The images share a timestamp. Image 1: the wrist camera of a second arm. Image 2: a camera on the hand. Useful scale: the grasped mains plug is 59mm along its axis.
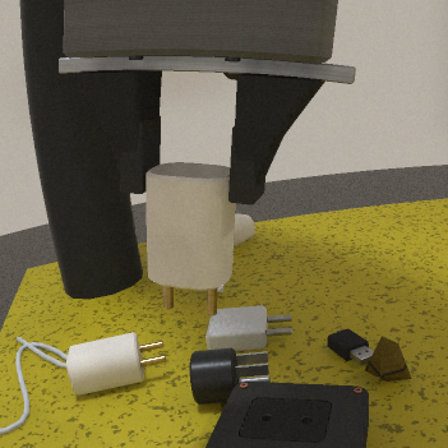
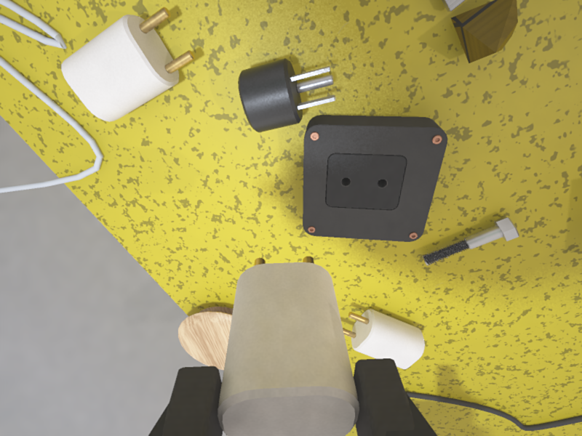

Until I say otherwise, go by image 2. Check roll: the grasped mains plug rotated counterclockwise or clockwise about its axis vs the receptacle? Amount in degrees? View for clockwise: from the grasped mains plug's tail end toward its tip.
counterclockwise, 0.2 degrees
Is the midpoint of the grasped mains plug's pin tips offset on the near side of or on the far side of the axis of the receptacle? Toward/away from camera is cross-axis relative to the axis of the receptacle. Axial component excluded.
far side
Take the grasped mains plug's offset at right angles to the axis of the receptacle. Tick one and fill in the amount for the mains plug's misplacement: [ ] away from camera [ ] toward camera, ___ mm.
Away from camera, 6 mm
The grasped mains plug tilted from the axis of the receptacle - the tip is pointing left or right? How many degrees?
left, 9.1 degrees
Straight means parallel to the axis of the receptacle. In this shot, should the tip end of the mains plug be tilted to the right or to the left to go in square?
It should be tilted to the right.
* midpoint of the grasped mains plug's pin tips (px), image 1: [190, 310]
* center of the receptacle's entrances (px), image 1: [286, 418]
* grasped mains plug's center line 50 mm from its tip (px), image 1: [191, 193]
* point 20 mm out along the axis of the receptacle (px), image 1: [282, 382]
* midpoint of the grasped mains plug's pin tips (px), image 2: [284, 260]
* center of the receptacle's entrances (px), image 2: [364, 182]
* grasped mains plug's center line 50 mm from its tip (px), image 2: [288, 384]
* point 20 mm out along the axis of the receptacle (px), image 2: [367, 201]
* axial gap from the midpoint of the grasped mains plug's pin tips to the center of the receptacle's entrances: 59 mm
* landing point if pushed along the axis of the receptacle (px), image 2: [298, 191]
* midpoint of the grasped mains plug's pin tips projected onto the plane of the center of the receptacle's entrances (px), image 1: [211, 423]
